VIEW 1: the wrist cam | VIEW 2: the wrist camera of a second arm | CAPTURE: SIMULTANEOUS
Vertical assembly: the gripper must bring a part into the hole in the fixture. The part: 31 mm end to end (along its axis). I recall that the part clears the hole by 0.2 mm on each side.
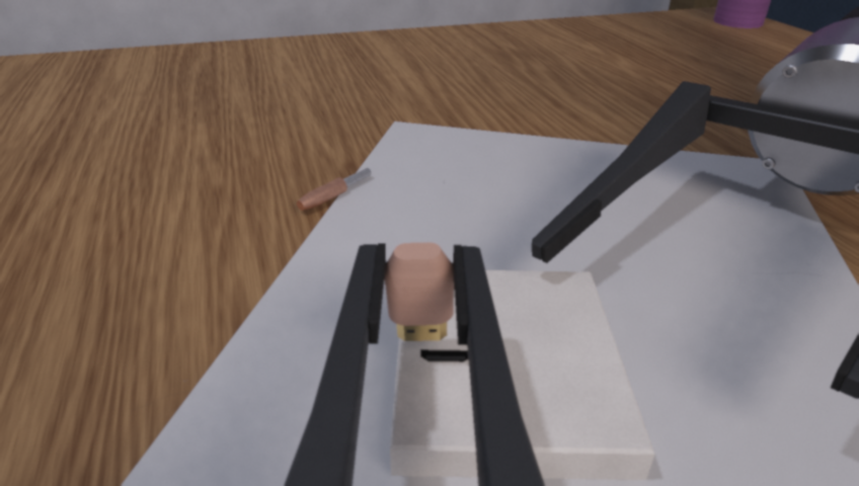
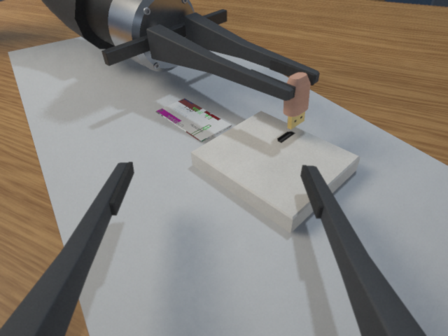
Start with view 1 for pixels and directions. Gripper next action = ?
Swing the part's top 2° right and 5° farther from the camera, pivoting on its tip. Move the part 7 mm right and 1 mm closer to the camera. Then slide it straight in.
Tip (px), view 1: (422, 335)
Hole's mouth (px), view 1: (445, 355)
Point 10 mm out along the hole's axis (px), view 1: (446, 329)
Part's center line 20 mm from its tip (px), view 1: (419, 282)
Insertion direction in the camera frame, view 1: [-0.01, 0.83, 0.56]
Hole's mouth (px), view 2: (285, 136)
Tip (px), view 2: (294, 124)
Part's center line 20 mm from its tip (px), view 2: (296, 93)
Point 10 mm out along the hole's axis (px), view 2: (286, 122)
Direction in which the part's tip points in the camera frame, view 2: [0.07, 0.81, 0.58]
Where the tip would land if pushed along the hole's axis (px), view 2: (293, 132)
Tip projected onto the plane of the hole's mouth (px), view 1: (422, 352)
